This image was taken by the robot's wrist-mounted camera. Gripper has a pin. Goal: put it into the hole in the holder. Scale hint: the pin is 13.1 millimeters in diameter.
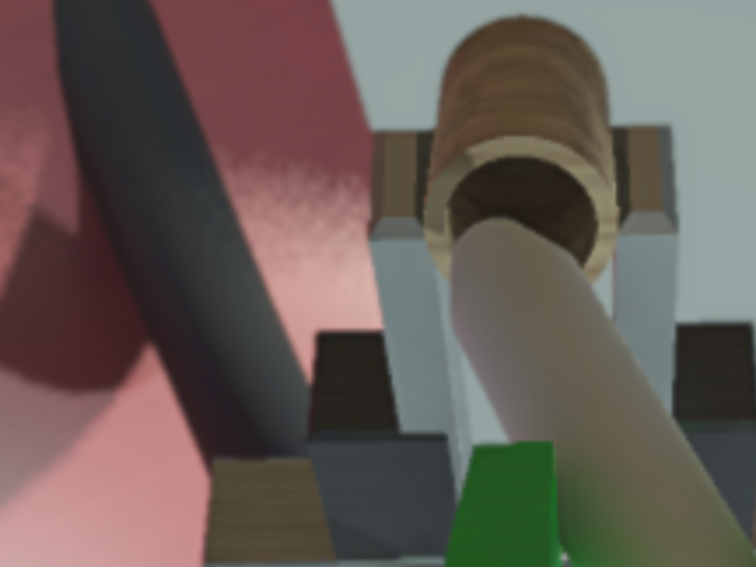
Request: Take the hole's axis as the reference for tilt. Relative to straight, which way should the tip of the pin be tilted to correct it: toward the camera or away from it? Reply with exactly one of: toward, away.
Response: away

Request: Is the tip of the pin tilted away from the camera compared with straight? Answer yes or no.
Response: no

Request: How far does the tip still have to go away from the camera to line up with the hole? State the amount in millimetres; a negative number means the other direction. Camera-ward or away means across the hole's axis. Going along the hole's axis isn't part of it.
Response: -1.2

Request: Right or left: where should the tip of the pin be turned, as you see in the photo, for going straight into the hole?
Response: right

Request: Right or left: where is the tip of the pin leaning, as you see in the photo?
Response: left

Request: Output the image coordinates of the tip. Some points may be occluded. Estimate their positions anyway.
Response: (491, 255)

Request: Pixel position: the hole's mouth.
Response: (521, 227)

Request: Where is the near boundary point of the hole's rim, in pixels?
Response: (524, 155)

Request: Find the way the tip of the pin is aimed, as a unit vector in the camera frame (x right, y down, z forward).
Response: [-0.36, -0.65, 0.67]

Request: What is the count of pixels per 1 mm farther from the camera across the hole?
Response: 9.5

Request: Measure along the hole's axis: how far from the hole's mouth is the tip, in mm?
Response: 3.7 mm

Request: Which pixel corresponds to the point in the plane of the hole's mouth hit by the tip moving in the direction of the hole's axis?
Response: (492, 237)

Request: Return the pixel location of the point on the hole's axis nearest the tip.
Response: (520, 245)
